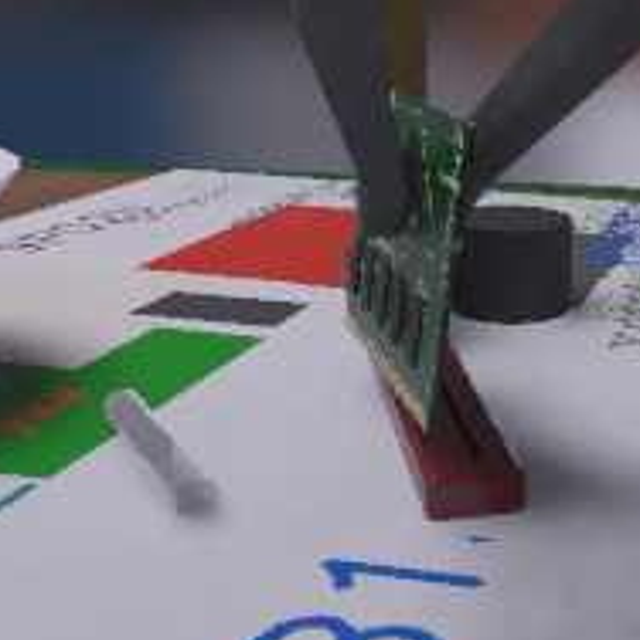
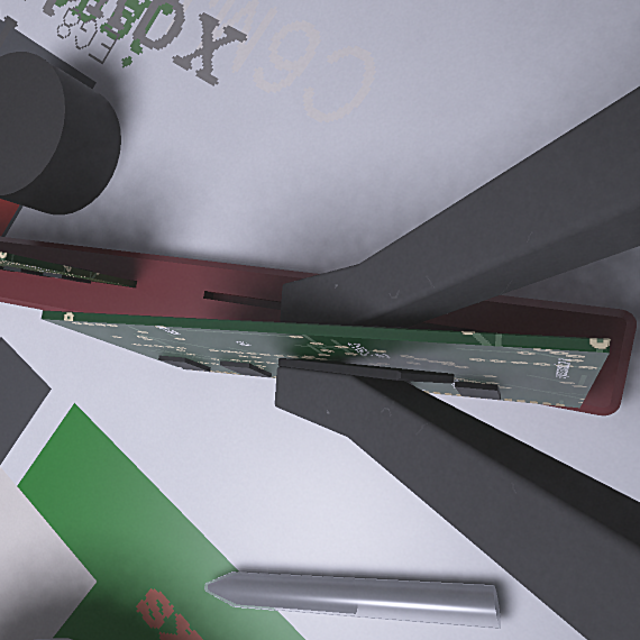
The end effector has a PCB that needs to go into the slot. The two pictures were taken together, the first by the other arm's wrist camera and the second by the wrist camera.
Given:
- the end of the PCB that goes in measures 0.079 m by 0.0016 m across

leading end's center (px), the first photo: [383, 371]
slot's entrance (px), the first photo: [444, 392]
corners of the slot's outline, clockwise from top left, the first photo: [415, 342], [423, 342], [482, 457], [472, 458]
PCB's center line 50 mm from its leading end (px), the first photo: [410, 154]
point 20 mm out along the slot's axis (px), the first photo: [444, 311]
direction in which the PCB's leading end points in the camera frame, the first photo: [-0.17, 0.95, 0.26]
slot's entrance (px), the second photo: [366, 318]
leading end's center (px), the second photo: [352, 382]
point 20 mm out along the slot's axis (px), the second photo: [345, 312]
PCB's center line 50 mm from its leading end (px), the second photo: [284, 341]
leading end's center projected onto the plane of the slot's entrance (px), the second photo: [359, 381]
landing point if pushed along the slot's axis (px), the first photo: [383, 398]

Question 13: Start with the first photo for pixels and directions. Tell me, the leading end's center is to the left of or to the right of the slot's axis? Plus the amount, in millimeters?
left, 14.0 mm

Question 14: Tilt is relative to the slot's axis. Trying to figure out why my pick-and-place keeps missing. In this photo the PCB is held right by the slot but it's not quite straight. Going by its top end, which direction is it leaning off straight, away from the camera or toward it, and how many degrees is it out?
Away from the camera, 2°

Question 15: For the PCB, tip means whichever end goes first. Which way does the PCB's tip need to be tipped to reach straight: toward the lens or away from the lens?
Away from the lens, by 2°.

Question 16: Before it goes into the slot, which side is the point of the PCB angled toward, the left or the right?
It's angled toward the left.

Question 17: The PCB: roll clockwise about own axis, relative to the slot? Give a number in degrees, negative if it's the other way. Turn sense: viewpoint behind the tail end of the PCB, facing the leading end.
-6

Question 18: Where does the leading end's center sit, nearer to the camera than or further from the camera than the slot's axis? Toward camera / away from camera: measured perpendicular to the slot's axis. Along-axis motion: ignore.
nearer

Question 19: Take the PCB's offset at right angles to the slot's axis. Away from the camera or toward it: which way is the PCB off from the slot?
toward
